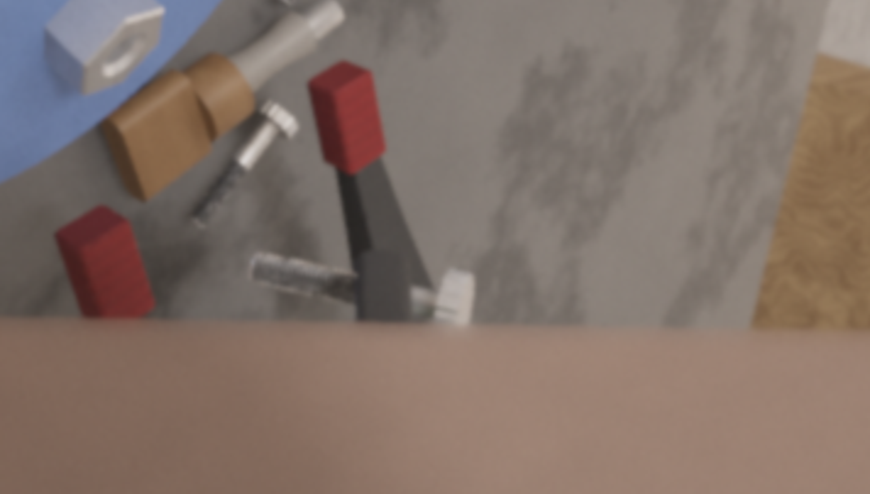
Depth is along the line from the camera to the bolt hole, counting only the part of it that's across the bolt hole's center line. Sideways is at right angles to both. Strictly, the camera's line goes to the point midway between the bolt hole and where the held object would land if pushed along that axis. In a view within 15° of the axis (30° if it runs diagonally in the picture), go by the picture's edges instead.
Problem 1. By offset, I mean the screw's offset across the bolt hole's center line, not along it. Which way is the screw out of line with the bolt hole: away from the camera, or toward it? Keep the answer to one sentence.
It is out of line away from the camera.
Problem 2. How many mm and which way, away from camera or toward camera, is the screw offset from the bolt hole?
7.8 mm away from the camera.
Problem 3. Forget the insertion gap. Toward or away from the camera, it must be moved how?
Toward the camera
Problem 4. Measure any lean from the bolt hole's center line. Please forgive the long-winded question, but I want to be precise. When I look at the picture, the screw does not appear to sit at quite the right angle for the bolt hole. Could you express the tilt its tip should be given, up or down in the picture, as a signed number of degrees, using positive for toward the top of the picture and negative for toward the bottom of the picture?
+30°
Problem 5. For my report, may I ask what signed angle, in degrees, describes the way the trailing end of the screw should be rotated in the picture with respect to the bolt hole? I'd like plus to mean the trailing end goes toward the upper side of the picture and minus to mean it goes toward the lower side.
-30°
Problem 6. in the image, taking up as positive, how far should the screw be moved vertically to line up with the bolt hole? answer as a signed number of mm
+7.6 mm
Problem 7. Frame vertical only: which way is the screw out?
Toward the bottom
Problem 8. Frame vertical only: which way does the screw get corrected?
Toward the top
